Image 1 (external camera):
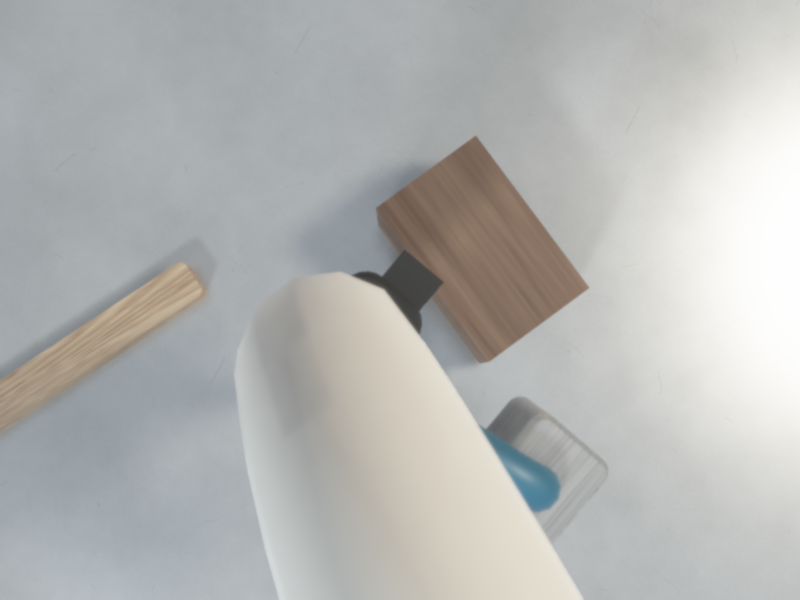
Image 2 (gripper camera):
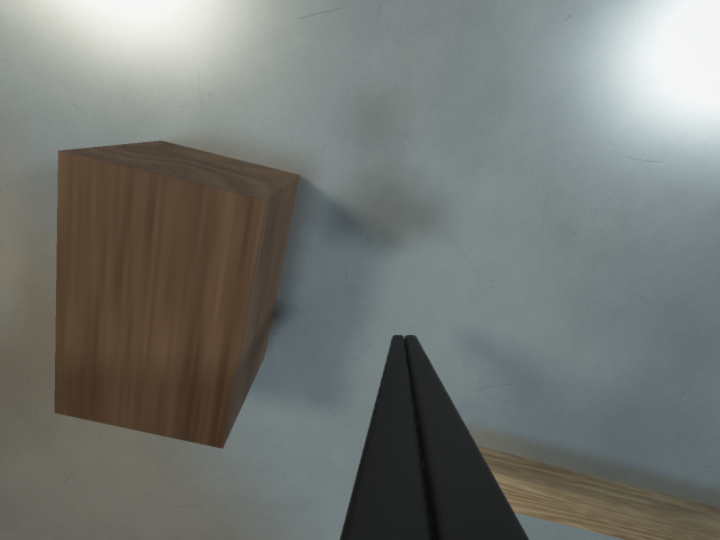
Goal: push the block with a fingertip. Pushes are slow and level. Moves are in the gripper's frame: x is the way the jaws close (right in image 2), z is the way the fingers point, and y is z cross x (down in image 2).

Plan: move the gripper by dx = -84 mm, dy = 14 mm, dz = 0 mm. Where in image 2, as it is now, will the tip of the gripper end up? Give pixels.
(133, 378)

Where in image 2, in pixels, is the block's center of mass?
(189, 281)

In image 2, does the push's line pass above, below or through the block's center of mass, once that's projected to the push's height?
Below it

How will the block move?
It slides, and turns clockwise by about 40° (seen from above).
